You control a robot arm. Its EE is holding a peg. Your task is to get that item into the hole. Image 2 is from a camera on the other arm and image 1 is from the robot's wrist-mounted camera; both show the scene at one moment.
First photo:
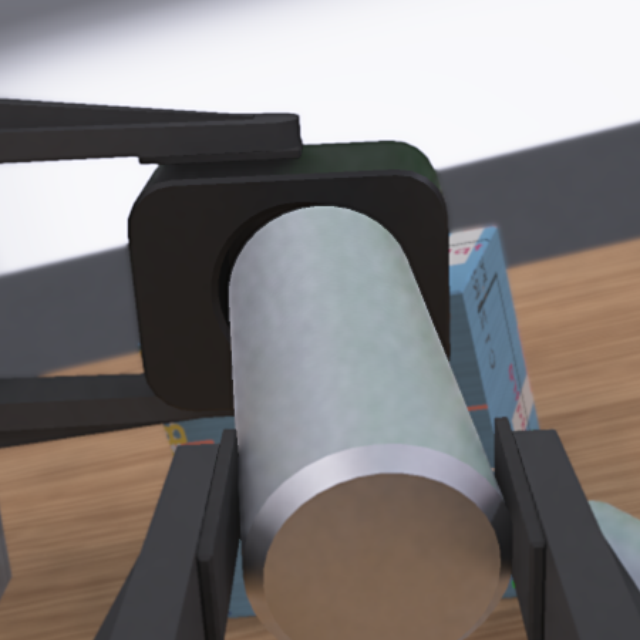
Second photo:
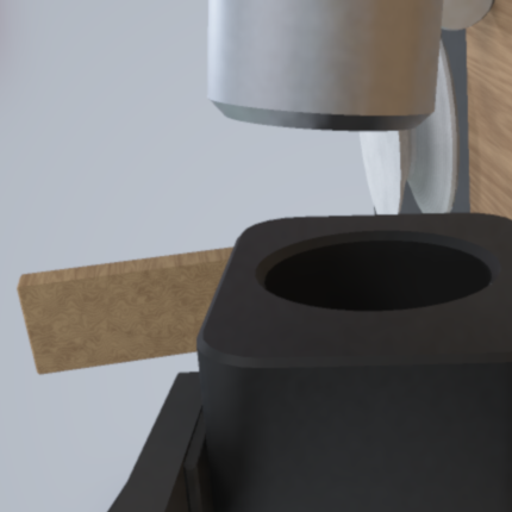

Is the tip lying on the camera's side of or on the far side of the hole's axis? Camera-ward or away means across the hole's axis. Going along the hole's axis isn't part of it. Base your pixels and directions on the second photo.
Far side

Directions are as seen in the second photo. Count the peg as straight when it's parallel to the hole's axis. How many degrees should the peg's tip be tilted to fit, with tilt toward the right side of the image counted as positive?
5°

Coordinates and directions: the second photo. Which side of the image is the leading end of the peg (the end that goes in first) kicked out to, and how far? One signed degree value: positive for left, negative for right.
5°

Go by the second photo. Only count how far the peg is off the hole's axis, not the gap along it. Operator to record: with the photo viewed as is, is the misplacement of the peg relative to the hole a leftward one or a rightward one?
Leftward

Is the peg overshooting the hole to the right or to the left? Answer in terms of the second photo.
left

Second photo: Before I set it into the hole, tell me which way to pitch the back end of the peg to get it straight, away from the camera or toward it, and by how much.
Toward the camera by 5°
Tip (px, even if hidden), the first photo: (320, 289)
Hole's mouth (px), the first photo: (303, 293)
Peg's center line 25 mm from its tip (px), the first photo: (336, 362)
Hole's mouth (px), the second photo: (377, 266)
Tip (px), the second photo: (321, 119)
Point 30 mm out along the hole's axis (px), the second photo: (371, 18)
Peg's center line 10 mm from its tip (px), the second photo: (325, 34)
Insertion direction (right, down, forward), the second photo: [0.03, 0.91, 0.41]
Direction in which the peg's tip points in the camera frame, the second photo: [-0.06, 0.95, 0.32]
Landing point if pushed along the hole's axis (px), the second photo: (327, 259)
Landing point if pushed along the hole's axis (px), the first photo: (321, 255)

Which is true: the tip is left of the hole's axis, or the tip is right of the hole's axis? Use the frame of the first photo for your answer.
Right

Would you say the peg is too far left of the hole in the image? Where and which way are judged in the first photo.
No
